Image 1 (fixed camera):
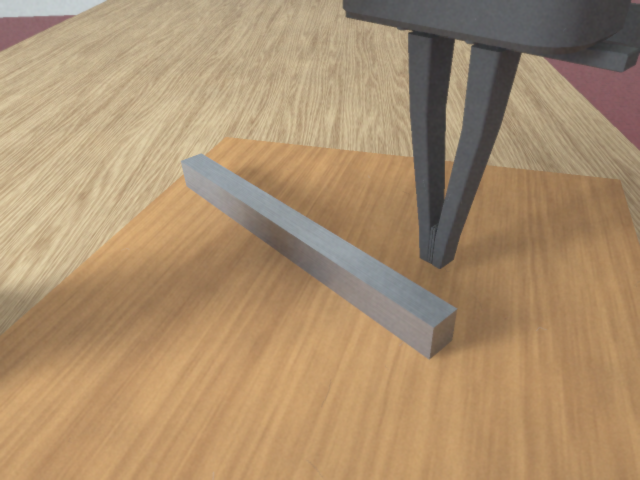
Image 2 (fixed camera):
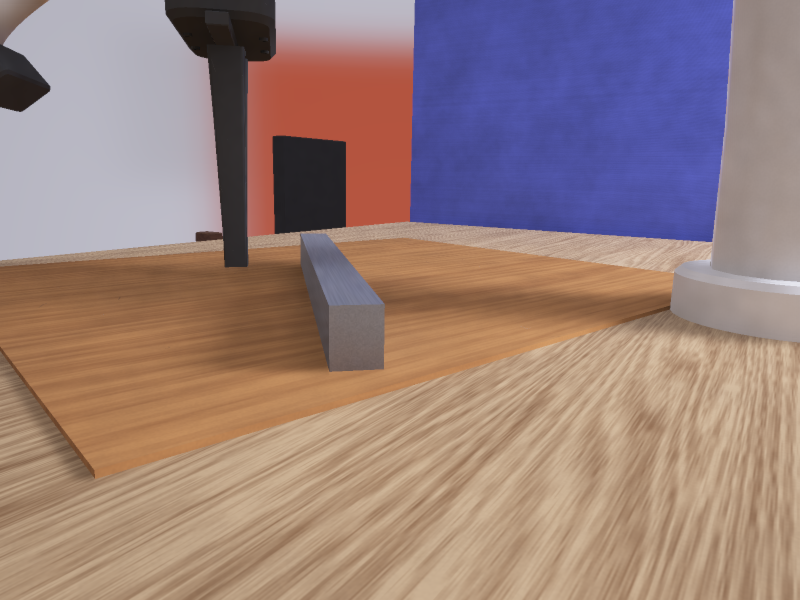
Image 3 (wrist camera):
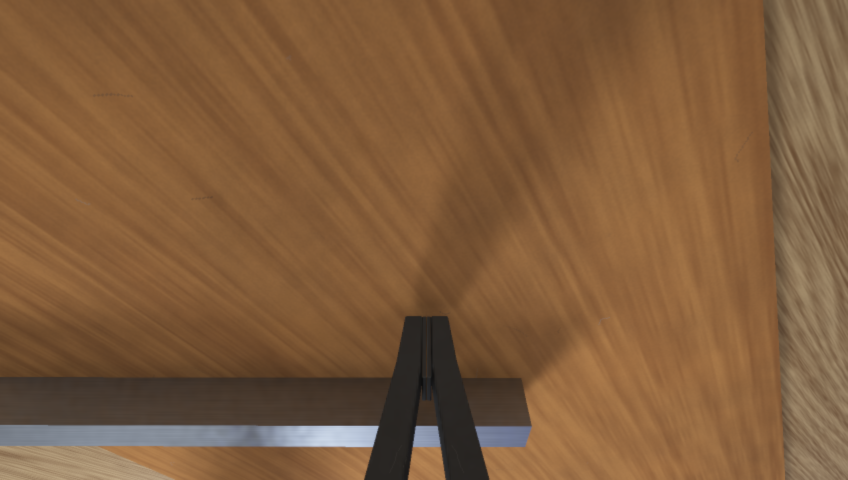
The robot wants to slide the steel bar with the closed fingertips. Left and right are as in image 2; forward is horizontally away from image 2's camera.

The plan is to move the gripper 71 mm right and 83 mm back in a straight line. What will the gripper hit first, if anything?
The steel bar
